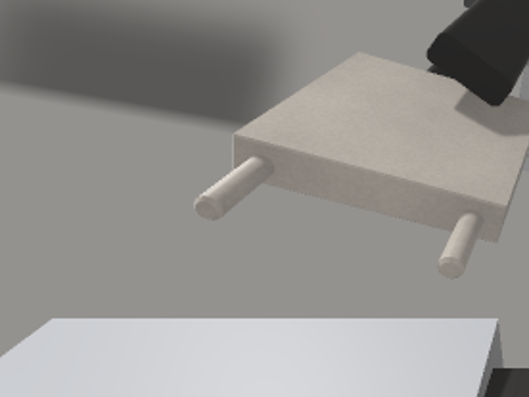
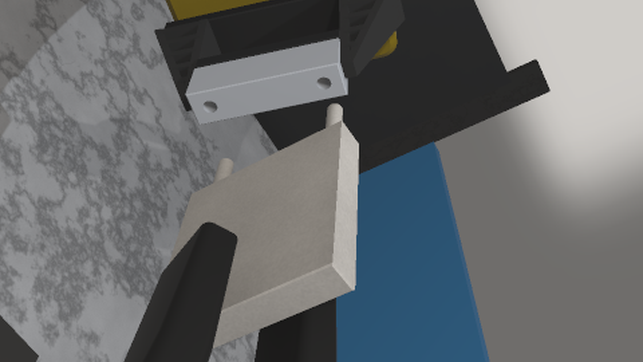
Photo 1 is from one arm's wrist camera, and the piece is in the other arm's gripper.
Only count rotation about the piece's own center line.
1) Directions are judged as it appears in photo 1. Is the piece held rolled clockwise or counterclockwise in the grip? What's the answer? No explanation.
Counterclockwise
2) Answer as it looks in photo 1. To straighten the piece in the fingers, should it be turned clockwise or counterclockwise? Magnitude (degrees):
23 degrees clockwise
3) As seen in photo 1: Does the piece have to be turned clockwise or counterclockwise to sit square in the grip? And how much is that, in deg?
23 degrees clockwise
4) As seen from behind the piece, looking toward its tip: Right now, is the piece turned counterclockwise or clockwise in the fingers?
Clockwise
